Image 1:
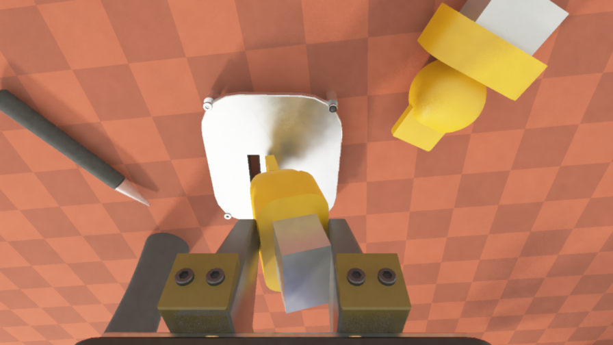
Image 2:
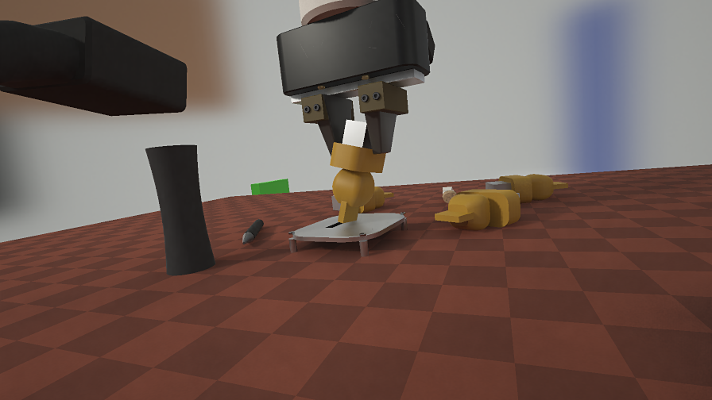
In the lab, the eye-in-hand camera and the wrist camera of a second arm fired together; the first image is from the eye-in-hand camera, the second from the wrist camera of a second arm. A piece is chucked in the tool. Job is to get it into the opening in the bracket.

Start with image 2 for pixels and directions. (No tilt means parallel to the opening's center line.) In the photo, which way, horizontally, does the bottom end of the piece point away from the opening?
Left
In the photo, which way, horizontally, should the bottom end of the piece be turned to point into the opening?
Right
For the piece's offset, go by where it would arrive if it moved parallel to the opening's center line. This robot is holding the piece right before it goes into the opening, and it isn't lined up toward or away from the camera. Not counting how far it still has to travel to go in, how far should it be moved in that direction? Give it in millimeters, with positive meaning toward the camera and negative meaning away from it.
-2.8 mm
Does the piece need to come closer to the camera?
No.
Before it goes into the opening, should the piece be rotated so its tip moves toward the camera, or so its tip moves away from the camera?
It should be rotated so its tip moves toward the camera.
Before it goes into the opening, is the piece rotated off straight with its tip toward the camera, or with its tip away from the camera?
It's rotated with its tip away from the camera.
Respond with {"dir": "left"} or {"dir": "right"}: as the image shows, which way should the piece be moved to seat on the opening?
{"dir": "left"}
